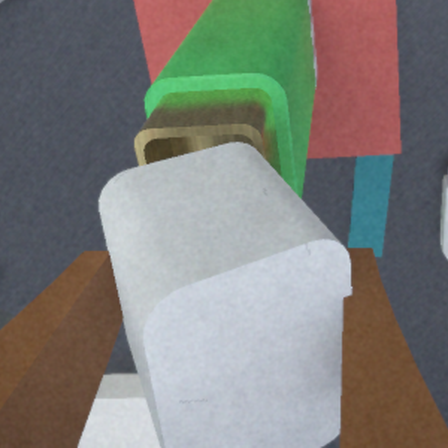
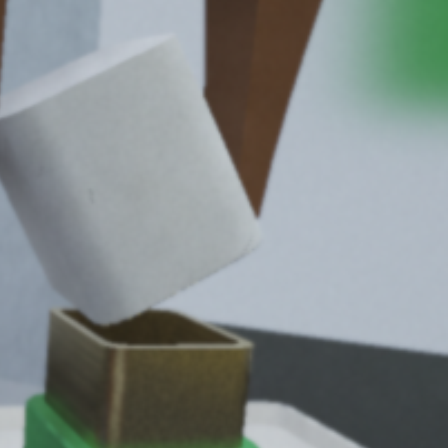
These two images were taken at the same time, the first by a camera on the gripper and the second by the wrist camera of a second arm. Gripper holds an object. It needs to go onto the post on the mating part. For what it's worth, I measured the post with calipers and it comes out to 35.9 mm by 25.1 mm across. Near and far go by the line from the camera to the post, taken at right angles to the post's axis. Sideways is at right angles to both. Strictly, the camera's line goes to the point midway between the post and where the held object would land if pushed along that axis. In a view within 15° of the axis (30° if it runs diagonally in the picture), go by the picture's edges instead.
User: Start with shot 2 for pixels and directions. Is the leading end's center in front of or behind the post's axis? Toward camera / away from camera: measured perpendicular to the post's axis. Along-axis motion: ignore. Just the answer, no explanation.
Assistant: behind
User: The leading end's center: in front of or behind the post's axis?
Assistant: behind
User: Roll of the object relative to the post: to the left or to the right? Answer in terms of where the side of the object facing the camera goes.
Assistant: left
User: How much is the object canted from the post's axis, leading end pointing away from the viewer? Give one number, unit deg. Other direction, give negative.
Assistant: 12
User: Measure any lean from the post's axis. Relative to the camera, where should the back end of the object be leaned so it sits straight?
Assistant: Away from the camera
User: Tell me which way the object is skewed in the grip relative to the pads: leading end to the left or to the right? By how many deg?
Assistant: right, 30°
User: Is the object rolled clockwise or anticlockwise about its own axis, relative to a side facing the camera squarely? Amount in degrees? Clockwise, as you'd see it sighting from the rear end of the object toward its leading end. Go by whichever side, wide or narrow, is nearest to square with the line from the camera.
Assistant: anticlockwise, 13°
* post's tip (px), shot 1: (209,204)
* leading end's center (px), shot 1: (194,248)
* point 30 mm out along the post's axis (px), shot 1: (170,314)
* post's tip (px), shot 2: (145,325)
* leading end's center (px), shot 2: (150,263)
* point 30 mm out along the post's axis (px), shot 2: (157,145)
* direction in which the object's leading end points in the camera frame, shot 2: [0.42, 0.88, 0.20]
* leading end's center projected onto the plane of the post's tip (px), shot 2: (145,322)
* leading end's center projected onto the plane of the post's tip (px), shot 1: (205,216)
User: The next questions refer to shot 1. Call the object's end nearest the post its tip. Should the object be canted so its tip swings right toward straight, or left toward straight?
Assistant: Right
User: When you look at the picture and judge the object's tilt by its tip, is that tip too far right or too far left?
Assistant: The tip is too far left.
